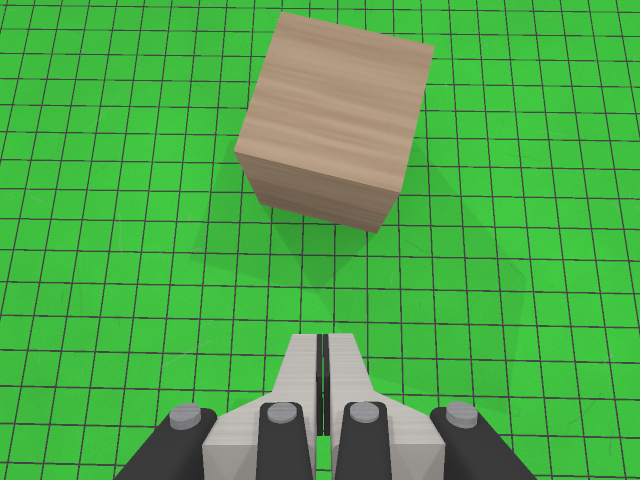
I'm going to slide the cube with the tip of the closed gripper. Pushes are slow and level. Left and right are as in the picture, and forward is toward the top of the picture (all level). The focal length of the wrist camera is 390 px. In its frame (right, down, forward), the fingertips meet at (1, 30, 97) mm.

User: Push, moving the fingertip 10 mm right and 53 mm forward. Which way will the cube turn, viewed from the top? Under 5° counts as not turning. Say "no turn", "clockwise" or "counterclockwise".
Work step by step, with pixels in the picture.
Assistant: The push goes from (322, 359) to (358, 161).
In the picture, it goes mostly up.
The center of mass is at (334, 136). Projected to the push's height, it's at (336, 110).
The push's line passes right of the center of mass.
Pushing up, right of the center of mass, turns it counterclockwise.
Answer: counterclockwise

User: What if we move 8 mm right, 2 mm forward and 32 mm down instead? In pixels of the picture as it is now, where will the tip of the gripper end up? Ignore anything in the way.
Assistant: (348, 346)

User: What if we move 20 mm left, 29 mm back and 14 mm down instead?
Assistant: (247, 470)

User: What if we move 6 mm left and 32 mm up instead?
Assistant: (289, 375)

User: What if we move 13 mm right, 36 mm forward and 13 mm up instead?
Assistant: (380, 203)

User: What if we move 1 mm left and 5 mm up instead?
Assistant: (318, 361)
